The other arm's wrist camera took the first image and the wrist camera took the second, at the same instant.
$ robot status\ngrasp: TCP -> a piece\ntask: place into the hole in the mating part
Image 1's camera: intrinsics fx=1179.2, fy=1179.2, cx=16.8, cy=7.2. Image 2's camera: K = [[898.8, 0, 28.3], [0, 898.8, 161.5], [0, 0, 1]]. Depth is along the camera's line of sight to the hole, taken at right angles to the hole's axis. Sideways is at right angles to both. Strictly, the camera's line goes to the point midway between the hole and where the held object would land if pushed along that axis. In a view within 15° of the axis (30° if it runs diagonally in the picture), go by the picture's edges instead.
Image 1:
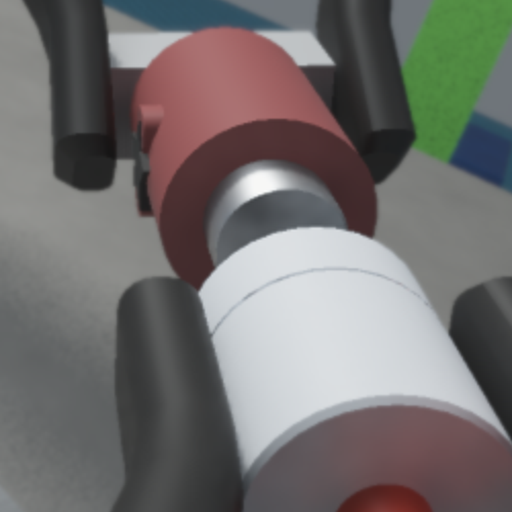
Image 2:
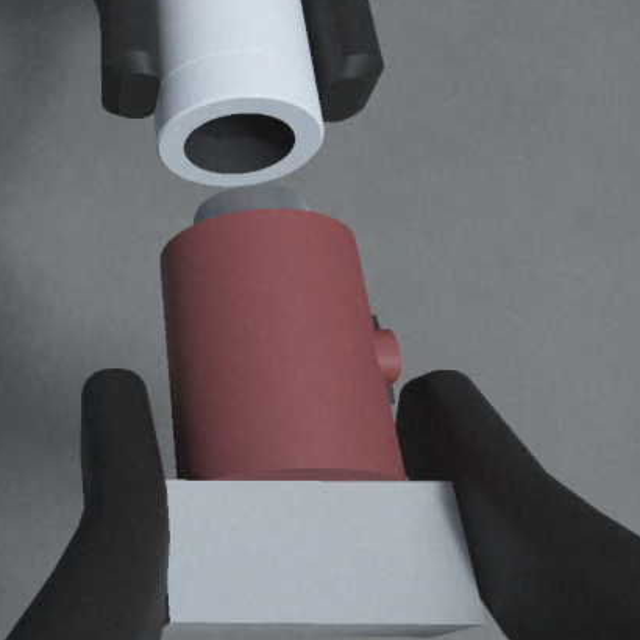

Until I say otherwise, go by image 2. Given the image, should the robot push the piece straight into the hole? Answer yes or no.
No. Shift the piece 1.9 mm farther from the camera. Then guide it straight in.
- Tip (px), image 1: [282, 248]
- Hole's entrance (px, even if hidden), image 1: [305, 330]
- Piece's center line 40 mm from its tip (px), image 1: [210, 93]
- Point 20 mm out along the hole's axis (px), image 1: [262, 222]
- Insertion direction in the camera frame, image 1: [0.00, 0.32, -0.95]
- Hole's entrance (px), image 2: [238, 145]
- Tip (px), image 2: [249, 212]
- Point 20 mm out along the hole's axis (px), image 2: [255, 283]
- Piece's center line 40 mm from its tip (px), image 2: [299, 562]
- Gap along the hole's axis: 11.3 mm
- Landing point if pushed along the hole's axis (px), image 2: [240, 136]
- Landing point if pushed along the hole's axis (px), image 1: [308, 312]

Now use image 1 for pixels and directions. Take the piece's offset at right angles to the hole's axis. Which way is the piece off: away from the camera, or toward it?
toward

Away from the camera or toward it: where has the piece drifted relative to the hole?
Toward it
